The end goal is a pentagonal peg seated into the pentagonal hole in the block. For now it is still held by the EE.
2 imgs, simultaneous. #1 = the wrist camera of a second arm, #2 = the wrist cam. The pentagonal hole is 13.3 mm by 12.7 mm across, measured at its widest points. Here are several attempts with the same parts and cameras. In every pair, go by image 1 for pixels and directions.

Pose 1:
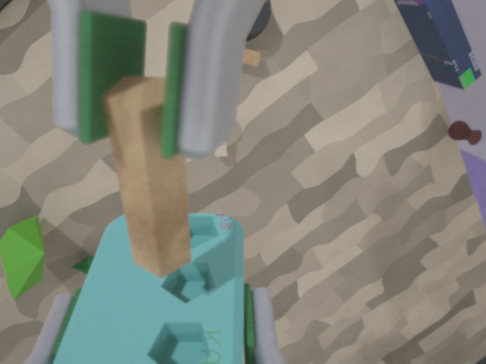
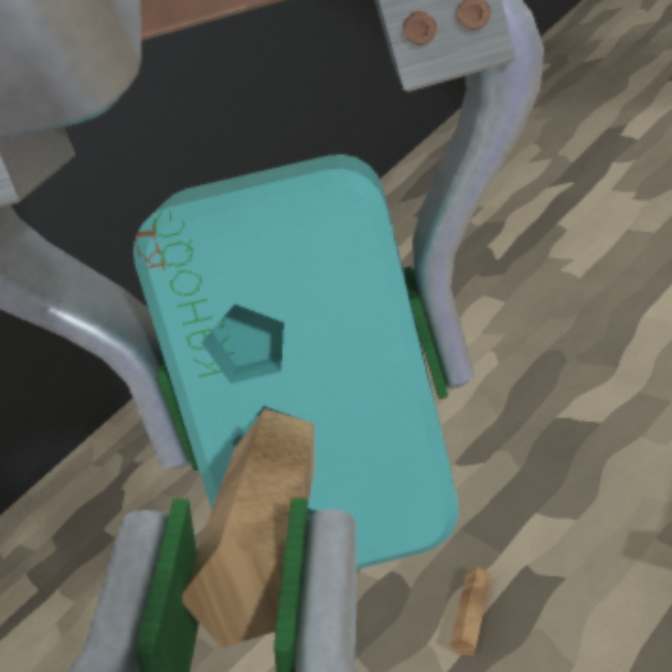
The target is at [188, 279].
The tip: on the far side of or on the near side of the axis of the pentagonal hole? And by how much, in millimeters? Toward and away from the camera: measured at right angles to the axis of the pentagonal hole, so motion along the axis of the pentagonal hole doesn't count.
Near side, 5.5 mm
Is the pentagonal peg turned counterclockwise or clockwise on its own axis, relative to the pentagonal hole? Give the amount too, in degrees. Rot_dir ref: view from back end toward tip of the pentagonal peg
Counterclockwise, 4 degrees
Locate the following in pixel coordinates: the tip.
[163, 254]
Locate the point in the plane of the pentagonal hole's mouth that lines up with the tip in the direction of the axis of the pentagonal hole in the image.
[170, 301]
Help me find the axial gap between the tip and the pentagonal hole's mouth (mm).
16.2 mm

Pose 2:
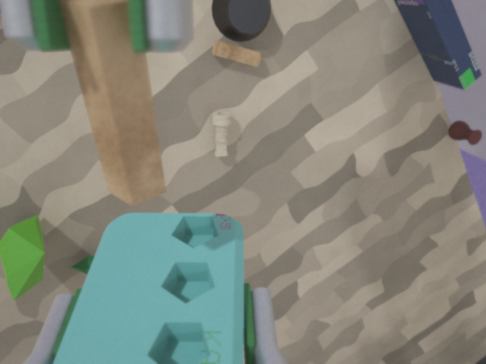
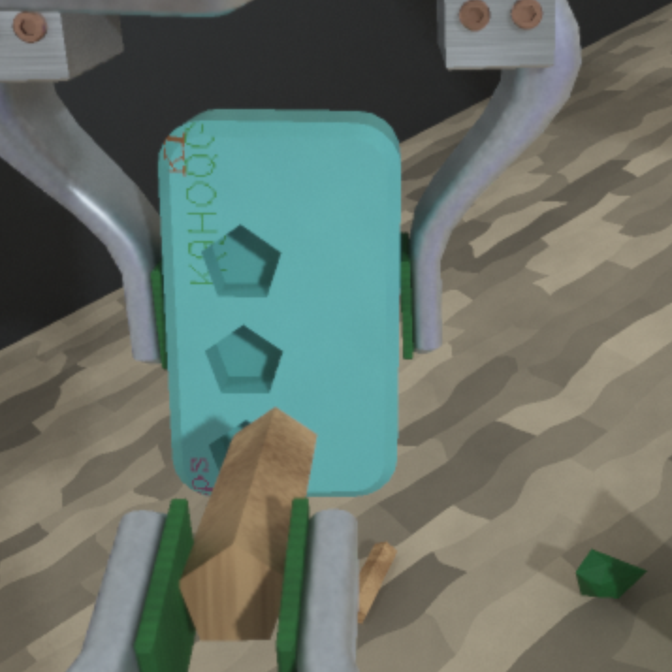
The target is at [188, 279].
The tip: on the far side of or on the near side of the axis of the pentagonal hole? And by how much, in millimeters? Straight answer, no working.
Far side, 3.6 mm
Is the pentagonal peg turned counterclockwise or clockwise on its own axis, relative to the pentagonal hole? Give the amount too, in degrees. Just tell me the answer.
0 degrees
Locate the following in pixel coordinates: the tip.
[139, 185]
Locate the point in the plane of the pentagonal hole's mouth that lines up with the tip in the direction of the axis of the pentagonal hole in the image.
[154, 274]
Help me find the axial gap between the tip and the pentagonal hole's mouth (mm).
28.5 mm

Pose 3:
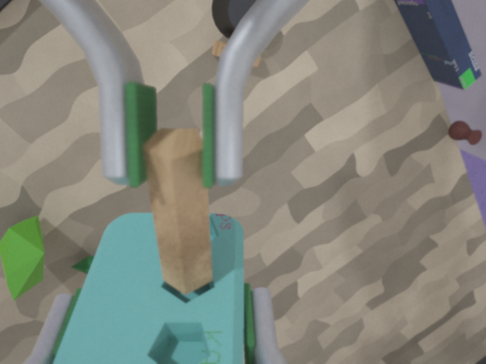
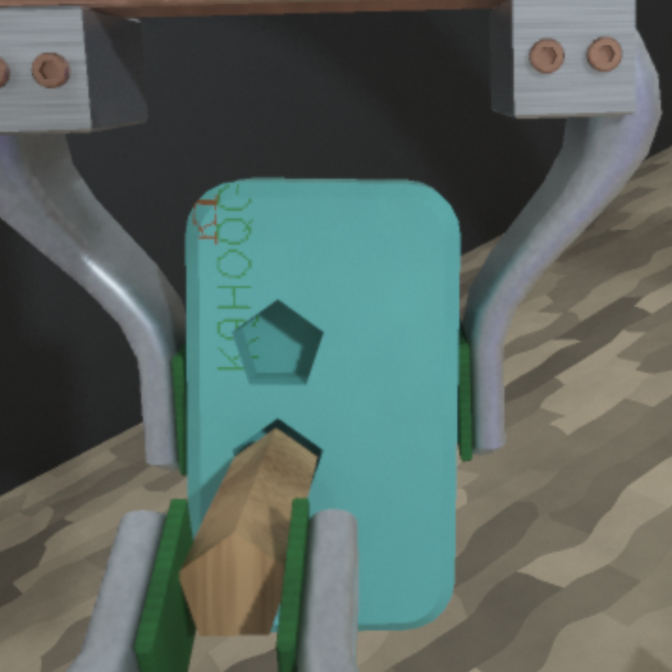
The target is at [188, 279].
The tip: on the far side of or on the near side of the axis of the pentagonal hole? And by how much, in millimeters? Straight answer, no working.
Far side, 0.1 mm
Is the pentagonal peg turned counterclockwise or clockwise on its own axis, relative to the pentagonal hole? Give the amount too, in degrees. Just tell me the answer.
0 degrees
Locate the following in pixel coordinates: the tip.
[188, 273]
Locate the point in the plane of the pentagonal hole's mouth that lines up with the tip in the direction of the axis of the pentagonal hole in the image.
[189, 279]
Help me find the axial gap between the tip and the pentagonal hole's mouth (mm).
2.1 mm

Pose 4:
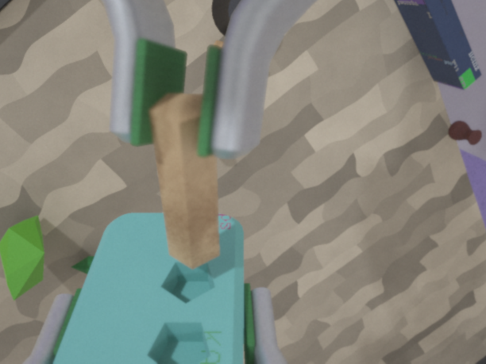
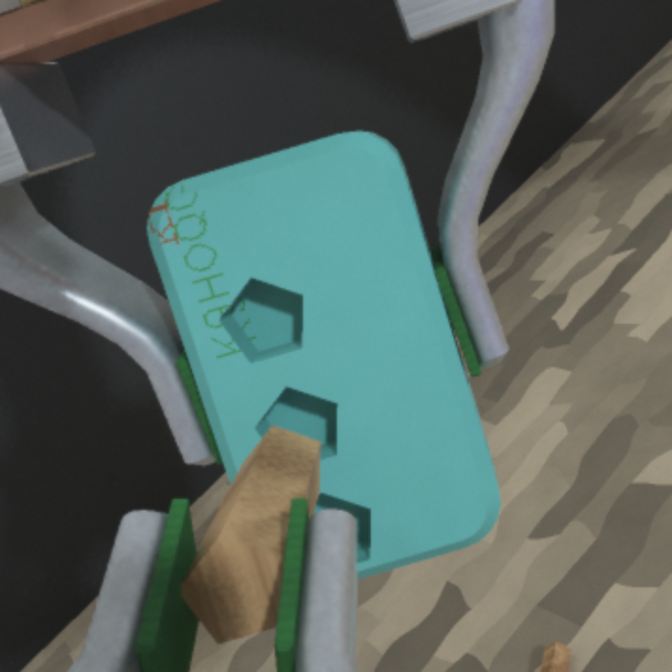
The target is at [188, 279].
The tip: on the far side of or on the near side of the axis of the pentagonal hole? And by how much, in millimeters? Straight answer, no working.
Far side, 1.8 mm
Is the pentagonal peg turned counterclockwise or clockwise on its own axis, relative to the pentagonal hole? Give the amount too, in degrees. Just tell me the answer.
0 degrees
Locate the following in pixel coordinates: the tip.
[195, 249]
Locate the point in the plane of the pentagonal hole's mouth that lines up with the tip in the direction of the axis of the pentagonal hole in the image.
[197, 272]
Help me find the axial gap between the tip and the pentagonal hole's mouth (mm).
8.7 mm

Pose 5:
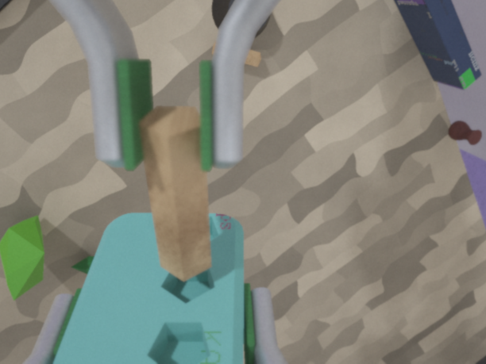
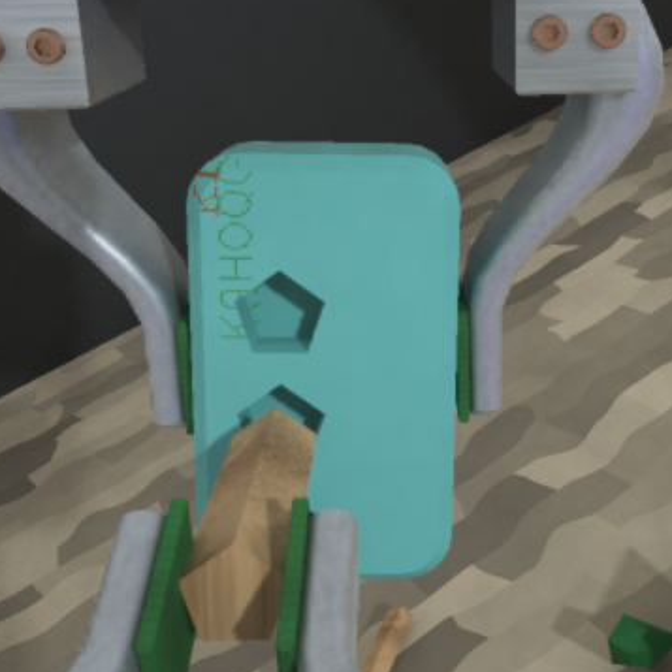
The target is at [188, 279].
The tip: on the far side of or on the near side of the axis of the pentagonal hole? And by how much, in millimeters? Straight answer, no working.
0.0 mm
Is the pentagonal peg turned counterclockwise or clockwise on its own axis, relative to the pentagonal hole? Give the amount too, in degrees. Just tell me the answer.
0 degrees
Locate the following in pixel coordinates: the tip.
[186, 260]
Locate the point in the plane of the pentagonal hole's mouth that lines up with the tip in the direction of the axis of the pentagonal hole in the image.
[188, 279]
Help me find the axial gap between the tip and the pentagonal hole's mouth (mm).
7.1 mm

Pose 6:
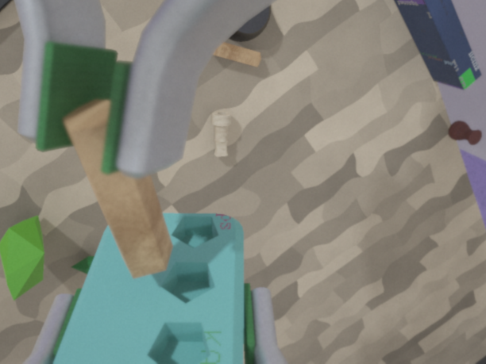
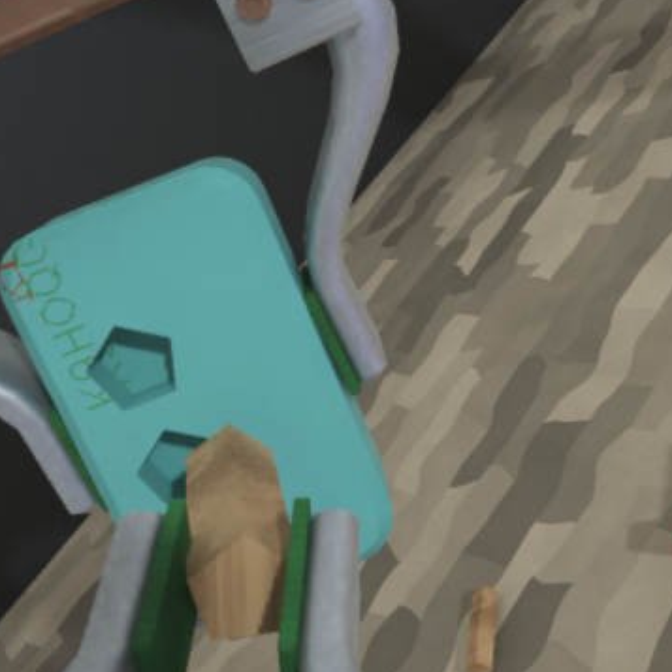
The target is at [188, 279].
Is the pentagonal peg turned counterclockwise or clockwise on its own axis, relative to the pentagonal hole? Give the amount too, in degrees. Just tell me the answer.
Clockwise, 22 degrees
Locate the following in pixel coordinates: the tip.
[148, 258]
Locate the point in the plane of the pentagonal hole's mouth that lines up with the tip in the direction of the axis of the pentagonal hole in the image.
[153, 282]
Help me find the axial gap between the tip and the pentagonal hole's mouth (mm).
8.8 mm
